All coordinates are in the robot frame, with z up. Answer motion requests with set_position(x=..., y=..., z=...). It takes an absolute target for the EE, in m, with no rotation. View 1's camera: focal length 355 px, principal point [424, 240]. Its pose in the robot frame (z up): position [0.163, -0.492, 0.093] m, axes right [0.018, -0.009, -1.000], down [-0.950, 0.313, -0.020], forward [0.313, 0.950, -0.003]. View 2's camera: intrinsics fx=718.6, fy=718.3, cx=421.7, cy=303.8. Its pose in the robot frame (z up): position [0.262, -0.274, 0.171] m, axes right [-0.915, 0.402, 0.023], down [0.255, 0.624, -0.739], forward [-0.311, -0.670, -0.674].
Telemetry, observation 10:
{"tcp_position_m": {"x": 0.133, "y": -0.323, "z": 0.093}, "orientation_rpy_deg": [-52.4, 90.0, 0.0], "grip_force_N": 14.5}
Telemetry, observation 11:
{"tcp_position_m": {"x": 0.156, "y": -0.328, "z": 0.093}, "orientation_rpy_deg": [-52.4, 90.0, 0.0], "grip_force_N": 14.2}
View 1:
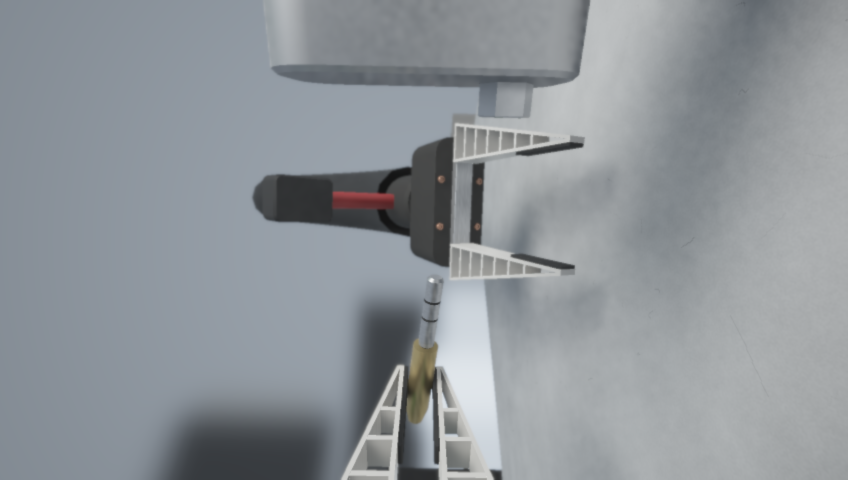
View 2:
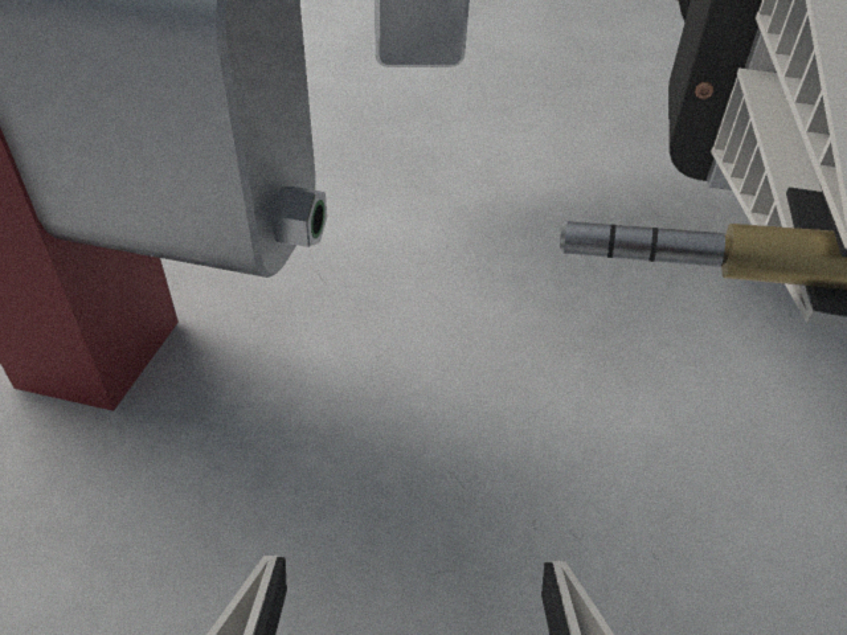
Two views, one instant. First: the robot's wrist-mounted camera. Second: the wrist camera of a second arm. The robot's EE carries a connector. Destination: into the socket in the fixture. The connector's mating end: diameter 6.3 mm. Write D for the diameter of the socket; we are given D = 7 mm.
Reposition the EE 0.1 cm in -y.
set_position(x=0.156, y=-0.329, z=0.093)

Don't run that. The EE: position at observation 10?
{"x": 0.133, "y": -0.323, "z": 0.093}
